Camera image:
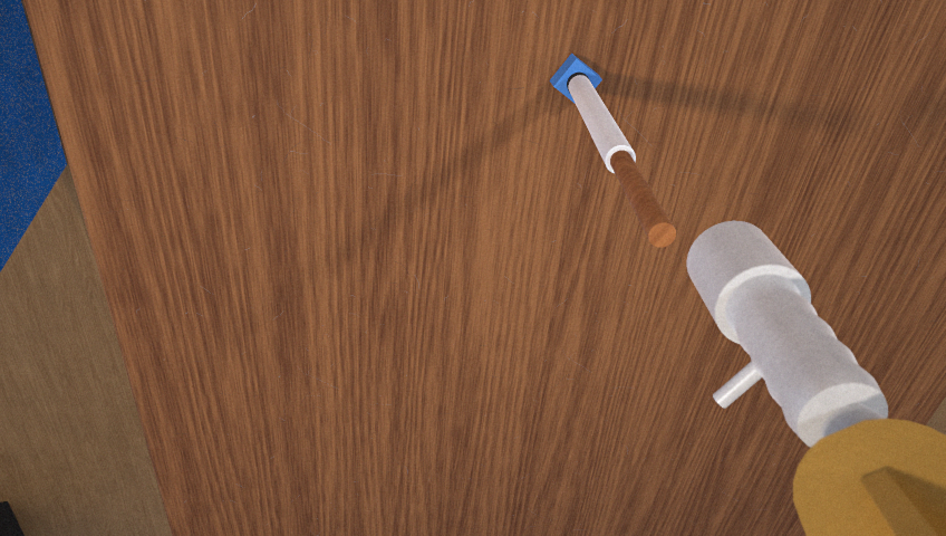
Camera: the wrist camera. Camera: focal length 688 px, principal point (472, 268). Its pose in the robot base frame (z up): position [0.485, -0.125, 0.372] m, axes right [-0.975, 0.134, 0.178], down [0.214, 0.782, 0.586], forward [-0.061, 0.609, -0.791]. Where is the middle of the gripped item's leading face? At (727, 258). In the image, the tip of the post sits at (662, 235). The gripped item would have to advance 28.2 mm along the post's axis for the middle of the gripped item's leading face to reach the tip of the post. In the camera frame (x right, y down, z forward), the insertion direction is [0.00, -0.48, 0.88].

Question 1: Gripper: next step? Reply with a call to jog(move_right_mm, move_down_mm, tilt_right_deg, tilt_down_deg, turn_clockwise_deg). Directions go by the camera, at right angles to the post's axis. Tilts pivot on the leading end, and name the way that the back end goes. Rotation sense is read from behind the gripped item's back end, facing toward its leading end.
jog(-5.7, 8.5, 1, 2, 0)
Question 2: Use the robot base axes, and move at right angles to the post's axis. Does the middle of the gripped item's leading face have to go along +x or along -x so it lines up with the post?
+x
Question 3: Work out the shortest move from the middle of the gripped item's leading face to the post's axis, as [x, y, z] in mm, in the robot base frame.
[6.9, 7.5, 0.1]
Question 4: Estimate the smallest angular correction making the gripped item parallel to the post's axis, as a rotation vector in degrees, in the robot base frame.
[-2, -1, 0]
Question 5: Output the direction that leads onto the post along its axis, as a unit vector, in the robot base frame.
[-0.15, 0.16, -0.98]
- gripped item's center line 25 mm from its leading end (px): (772, 320)
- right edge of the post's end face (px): (676, 235)
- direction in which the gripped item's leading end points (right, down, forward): [0.02, -0.45, 0.89]
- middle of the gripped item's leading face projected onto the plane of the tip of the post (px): (690, 203)
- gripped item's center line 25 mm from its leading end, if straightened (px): (774, 324)
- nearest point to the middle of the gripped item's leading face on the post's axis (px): (694, 293)
